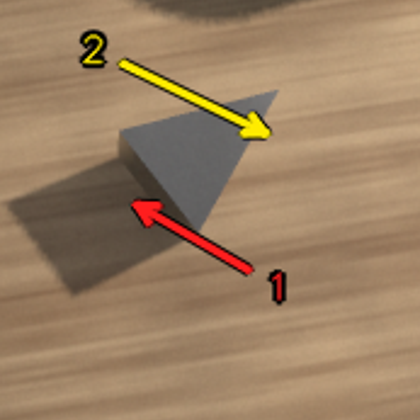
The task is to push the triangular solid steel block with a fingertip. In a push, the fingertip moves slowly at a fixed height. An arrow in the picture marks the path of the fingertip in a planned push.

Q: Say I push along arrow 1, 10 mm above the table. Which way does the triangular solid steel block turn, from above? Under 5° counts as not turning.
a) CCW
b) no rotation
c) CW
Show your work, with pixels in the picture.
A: The push goes from (248, 269) to (136, 204).
In the picture, it goes mostly left.
The center of mass is at (191, 162). Projected to the push's height, it's at (187, 168).
The push's line passes below the center of mass.
Pushing left, below the center of mass, turns it clockwise.
Answer: c
